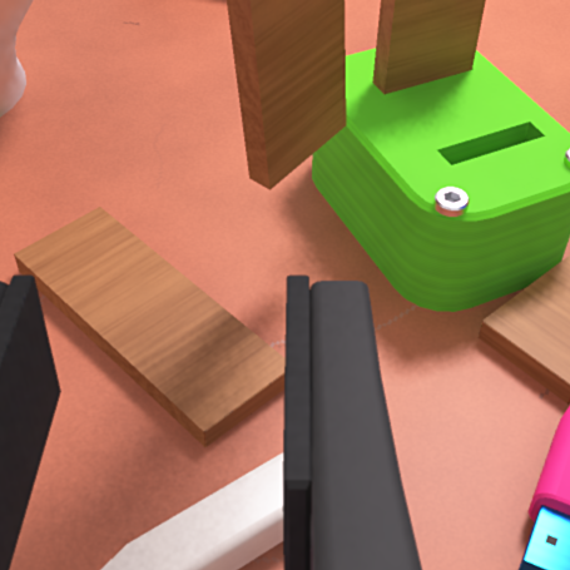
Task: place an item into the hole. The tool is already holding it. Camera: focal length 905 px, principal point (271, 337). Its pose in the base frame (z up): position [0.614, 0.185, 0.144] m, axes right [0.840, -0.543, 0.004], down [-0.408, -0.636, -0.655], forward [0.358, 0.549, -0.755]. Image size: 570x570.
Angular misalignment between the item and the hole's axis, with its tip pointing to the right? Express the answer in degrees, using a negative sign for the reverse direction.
4
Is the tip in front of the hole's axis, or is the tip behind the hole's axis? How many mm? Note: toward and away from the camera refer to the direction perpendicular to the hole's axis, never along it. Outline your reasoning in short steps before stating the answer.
Tip at (298, 152), hole at (491, 142)
Gap along the axis ≈ 5.5 mm
Pushed straight in, it lands at (298, 174)
Its miss has a component of 52.3 px toward the viewer
Scale that way ≈ 3.0 px/mm
Offset = 52.3 / 3.0 = 17.4 mm
Answer: in front, 17.4 mm
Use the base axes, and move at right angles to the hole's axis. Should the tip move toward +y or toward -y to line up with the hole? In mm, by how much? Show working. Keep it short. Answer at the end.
Move to the right ≈ 38.5 mm, along [0.73, -0.68, 0.00]
Move away from the viewer ≈ 17.4 mm, along [0.68, 0.73, 0.00]
y: 38.5 × -0.68 + 17.4 × 0.73 = -13.5 mm
Answer: -y, 13.5 mm
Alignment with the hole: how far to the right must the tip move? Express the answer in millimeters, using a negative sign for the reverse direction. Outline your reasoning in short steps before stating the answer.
Tip at (298, 152), hole at (491, 142)
Gap along the axis ≈ 5.5 mm
Pushed straight in, it lands at (298, 174)
Its miss has a component of 187.5 px to the left
Scale that way ≈ 4.86 px/mm
Offset = 187.5 / 4.86 = 38.6 mm
Answer: 38.6
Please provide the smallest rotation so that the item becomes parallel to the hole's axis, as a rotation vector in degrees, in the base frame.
[-1, 6, 0]
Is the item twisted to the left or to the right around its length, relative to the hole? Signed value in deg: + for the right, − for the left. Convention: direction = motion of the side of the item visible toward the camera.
23
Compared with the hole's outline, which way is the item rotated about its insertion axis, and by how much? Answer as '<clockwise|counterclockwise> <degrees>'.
counterclockwise 23
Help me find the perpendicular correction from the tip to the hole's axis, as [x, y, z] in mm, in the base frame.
[40.1, -13.4, 0.0]
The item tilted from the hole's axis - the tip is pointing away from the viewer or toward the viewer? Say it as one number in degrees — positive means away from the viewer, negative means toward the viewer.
5
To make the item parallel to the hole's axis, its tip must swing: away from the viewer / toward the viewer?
toward
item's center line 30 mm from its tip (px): (289, 19)
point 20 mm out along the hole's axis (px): (510, 58)
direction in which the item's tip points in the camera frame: [0.08, 0.60, 0.80]
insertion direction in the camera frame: [0.00, 0.66, 0.76]
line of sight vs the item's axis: 49 deg
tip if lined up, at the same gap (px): (496, 120)
